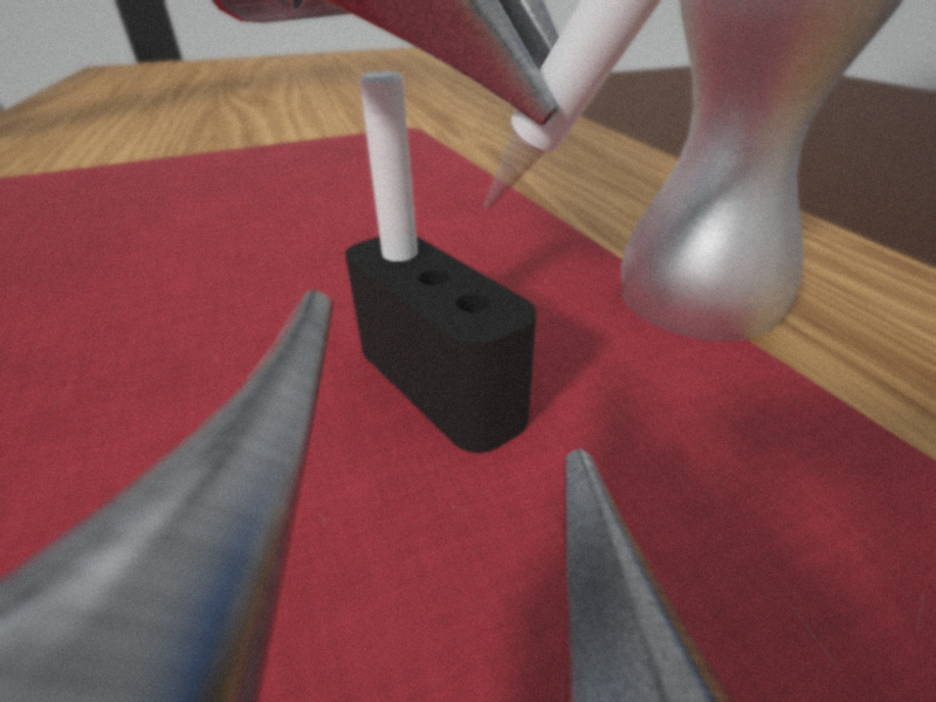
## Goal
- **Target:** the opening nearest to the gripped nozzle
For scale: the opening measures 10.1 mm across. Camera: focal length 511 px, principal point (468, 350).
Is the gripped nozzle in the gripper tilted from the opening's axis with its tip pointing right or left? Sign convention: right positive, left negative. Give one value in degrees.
-28

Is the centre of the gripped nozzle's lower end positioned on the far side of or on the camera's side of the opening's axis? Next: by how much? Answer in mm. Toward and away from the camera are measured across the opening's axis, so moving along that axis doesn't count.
Camera's side, 4 mm

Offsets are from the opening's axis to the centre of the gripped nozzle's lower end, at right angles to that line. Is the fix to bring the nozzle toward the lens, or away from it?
Away from the lens, 4 mm.

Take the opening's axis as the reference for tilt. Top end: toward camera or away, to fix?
away

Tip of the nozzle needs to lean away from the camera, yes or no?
No

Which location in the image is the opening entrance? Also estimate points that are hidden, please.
(473, 302)

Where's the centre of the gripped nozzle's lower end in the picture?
(487, 206)

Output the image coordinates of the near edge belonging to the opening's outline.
(473, 312)

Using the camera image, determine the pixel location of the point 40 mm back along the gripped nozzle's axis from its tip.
(585, 55)

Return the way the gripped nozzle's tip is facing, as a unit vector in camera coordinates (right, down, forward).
[-0.44, 0.52, 0.73]

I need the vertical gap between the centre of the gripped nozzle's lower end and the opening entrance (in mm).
30 mm

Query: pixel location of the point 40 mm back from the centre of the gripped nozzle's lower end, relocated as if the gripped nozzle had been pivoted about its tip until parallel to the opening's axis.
(487, 14)

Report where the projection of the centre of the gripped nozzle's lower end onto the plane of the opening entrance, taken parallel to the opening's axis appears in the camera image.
(486, 309)
